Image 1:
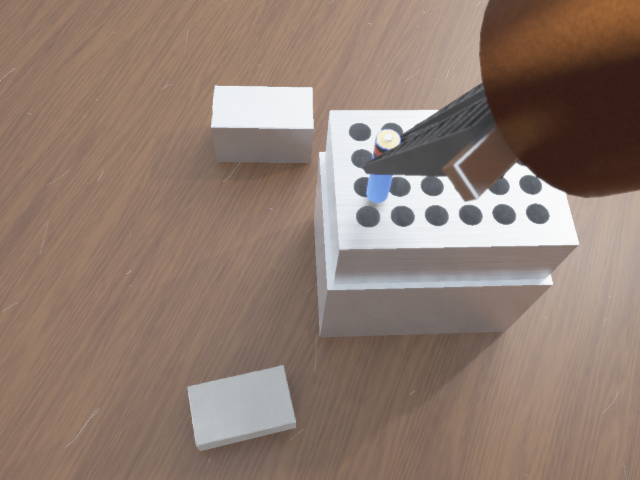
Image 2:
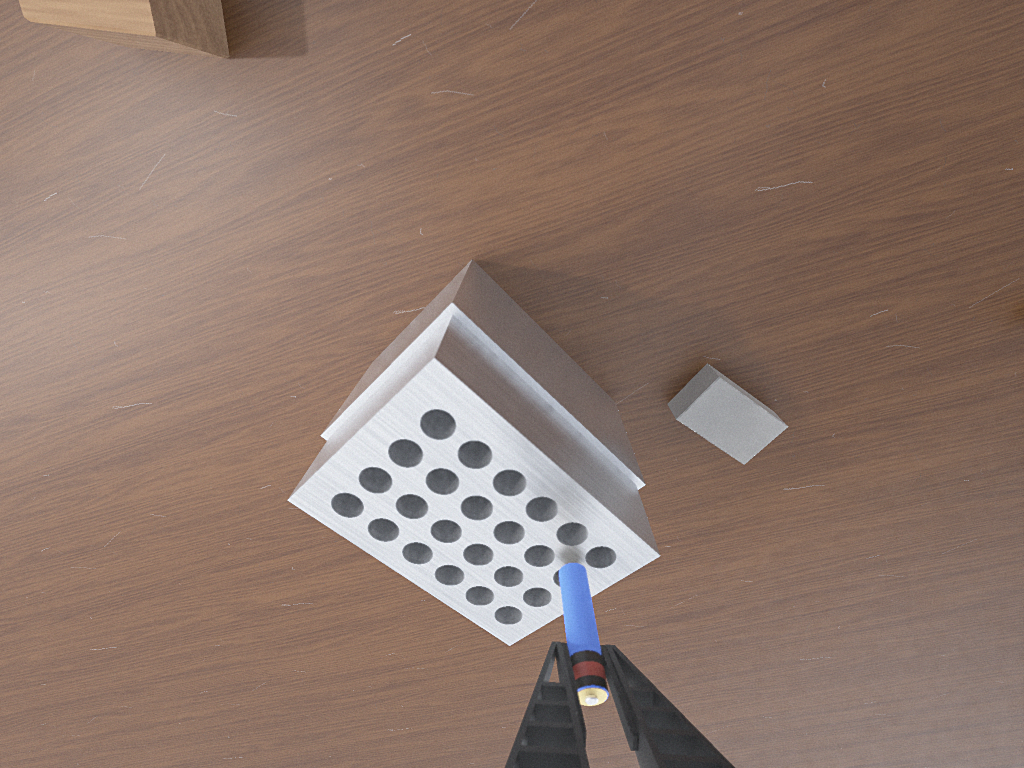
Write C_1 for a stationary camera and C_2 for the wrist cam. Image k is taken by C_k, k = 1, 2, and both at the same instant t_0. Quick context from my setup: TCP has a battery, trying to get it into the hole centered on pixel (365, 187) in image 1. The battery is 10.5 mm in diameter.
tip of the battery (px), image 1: [377, 193]
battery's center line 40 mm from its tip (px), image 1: [387, 144]
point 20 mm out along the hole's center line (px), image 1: [370, 163]
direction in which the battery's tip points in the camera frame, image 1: [-0.02, 0.45, 0.89]
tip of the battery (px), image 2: [572, 571]
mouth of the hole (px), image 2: [568, 578]
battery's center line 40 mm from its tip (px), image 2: [589, 682]
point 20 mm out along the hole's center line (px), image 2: [573, 625]
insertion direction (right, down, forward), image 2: [0.02, -0.46, 0.89]
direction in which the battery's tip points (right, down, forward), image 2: [-0.01, -0.48, 0.88]
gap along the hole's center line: 3 mm
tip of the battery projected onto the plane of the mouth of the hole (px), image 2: [571, 564]
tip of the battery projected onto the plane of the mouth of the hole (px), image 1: [376, 197]
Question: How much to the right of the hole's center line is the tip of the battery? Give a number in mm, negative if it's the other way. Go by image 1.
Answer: 6
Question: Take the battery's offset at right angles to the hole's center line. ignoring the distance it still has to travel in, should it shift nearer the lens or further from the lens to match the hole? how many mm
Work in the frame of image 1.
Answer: further from the lens, 4 mm
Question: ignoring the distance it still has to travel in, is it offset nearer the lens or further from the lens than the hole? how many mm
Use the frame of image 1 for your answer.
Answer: nearer the lens, 4 mm
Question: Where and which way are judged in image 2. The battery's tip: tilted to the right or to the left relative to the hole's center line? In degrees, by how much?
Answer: left, 1°
